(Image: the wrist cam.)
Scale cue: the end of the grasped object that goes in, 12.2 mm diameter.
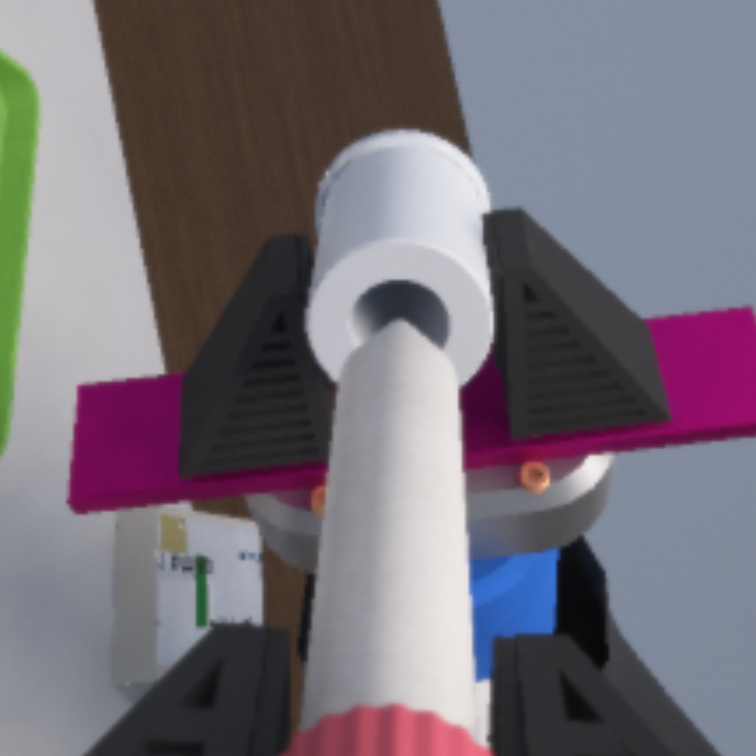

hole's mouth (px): [399, 325]
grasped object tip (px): [399, 332]
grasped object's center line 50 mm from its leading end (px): [389, 687]
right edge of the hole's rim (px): [450, 327]
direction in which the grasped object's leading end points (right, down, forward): [0.03, -0.29, 0.96]

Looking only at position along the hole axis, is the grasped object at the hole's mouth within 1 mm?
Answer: no
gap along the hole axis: 24.1 mm

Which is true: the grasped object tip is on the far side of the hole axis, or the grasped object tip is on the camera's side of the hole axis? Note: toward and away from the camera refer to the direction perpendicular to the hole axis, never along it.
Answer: camera's side

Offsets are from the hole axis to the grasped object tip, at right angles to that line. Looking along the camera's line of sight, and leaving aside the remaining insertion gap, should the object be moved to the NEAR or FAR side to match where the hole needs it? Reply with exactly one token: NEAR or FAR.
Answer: FAR
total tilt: 0.1°
